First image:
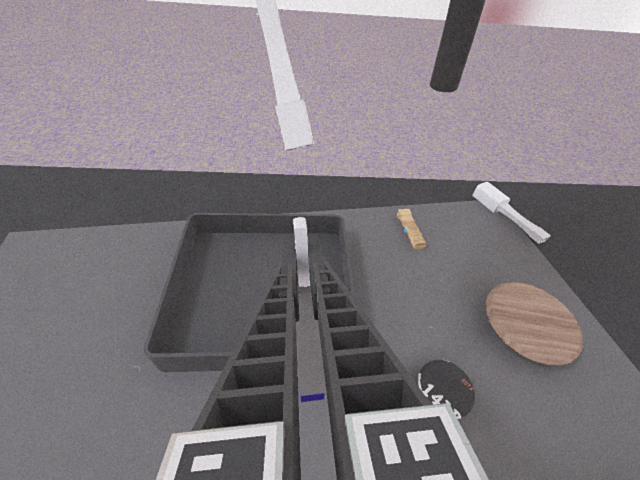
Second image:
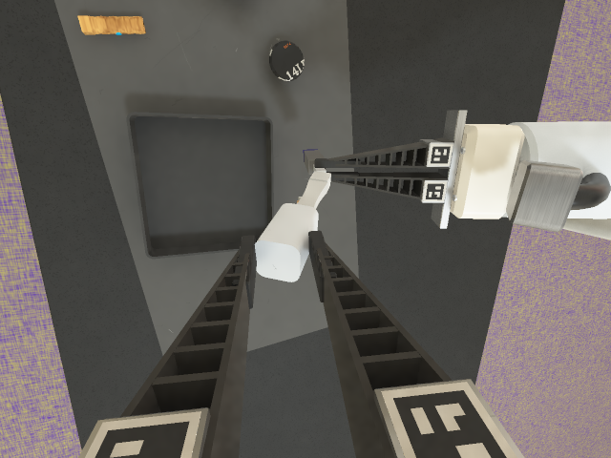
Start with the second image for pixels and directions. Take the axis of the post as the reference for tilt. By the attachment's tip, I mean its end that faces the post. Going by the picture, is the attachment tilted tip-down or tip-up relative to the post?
tip-up
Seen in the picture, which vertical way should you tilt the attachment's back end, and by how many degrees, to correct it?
Up, 10°
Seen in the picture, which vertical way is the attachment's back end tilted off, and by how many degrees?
Down, 10°
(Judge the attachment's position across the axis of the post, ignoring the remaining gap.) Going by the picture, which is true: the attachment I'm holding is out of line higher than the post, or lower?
higher
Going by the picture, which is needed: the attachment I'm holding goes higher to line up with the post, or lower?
lower
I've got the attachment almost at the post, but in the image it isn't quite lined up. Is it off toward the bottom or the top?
top
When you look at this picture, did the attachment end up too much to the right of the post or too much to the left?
left
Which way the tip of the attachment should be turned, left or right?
It should be turned to the left.
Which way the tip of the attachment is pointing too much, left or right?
It points too much to the right.
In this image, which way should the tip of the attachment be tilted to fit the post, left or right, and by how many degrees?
Left, 18 degrees
